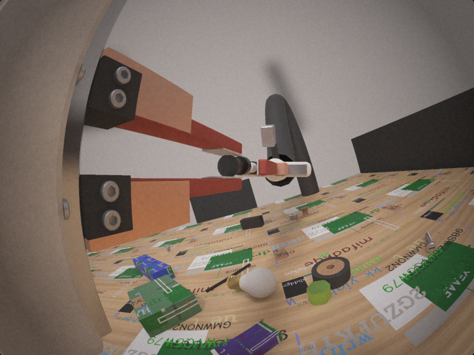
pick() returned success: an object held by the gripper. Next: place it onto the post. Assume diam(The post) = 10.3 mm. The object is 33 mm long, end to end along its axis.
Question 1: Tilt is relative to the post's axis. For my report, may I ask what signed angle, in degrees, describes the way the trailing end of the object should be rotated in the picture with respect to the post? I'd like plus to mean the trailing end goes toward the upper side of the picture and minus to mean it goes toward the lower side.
+3.0°
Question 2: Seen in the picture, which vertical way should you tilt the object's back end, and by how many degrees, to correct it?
Up, 3.0°
